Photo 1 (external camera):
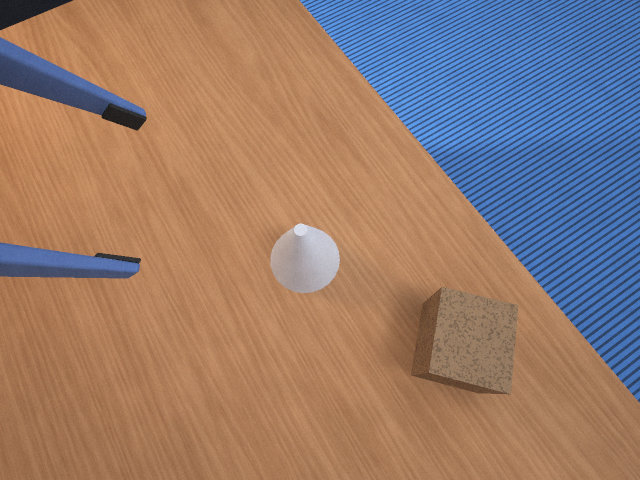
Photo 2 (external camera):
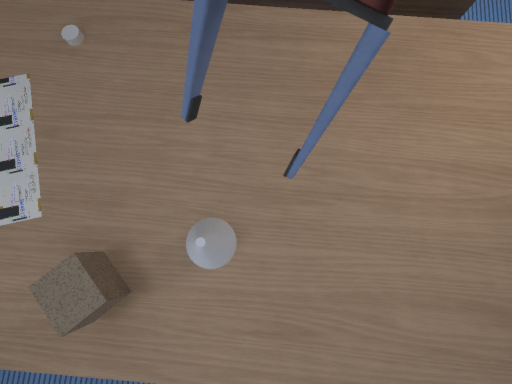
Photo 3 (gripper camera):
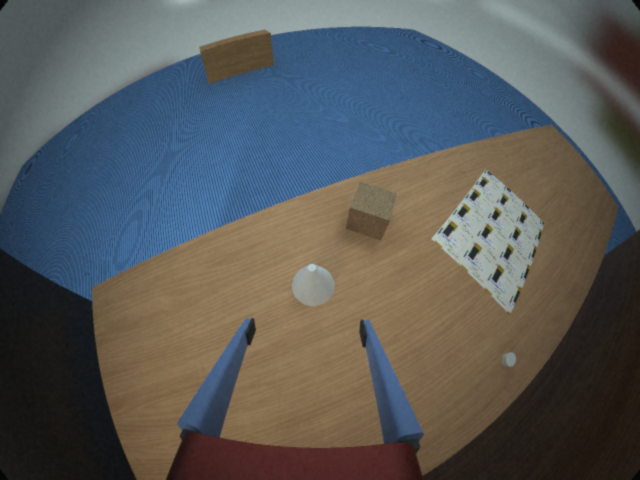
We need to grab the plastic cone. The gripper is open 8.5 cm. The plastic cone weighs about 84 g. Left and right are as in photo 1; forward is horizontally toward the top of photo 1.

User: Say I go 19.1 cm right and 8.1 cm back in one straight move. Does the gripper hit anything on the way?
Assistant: No.
